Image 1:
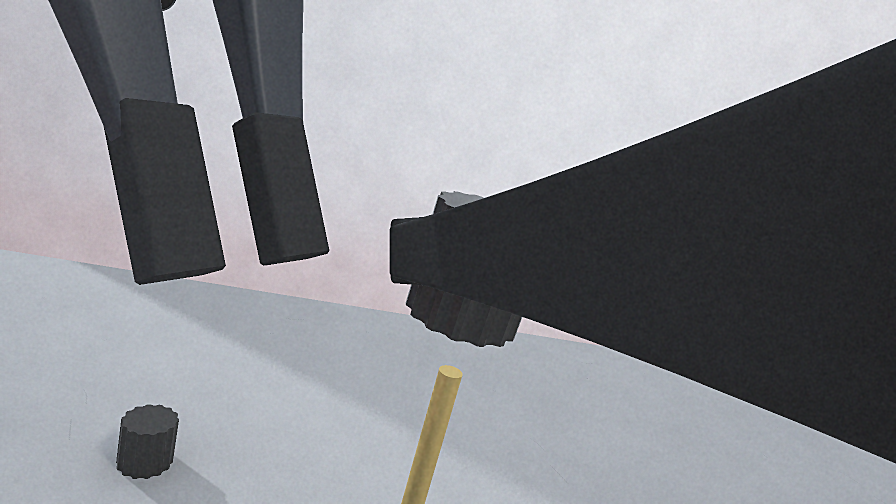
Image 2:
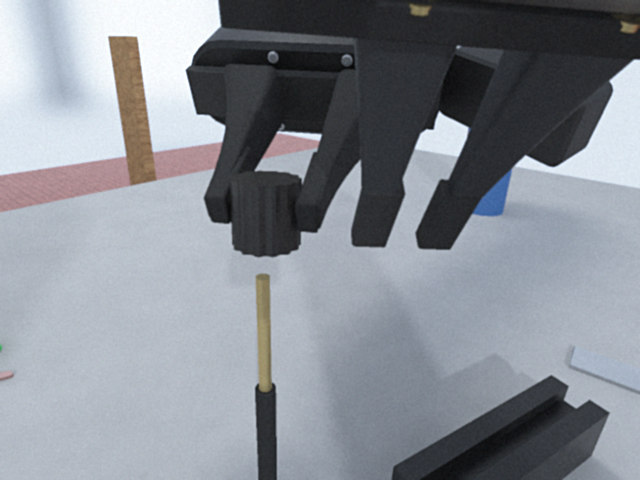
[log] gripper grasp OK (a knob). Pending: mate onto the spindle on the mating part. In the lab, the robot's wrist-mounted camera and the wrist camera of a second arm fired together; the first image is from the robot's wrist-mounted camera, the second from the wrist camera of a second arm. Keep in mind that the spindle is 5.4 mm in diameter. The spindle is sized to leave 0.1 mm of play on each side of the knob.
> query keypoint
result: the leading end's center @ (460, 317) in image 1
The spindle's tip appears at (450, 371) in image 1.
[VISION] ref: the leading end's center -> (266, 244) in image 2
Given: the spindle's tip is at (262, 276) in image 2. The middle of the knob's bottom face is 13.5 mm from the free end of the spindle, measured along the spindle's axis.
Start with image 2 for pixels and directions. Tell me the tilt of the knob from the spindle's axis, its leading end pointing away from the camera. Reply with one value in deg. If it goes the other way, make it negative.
-3
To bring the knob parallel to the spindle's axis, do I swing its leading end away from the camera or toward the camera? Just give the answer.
Away
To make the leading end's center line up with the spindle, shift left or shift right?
Left
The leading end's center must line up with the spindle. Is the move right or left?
Left
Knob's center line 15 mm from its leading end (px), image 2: (266, 203)
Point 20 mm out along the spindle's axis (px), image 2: (261, 226)
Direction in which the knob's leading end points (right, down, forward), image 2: [-0.04, 0.93, 0.36]
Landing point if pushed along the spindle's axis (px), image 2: (267, 277)
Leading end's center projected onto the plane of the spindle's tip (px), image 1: (444, 372)
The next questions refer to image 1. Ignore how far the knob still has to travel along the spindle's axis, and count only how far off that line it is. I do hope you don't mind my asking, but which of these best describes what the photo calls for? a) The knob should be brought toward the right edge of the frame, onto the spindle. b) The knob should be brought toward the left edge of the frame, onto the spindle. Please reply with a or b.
a
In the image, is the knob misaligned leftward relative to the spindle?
Yes
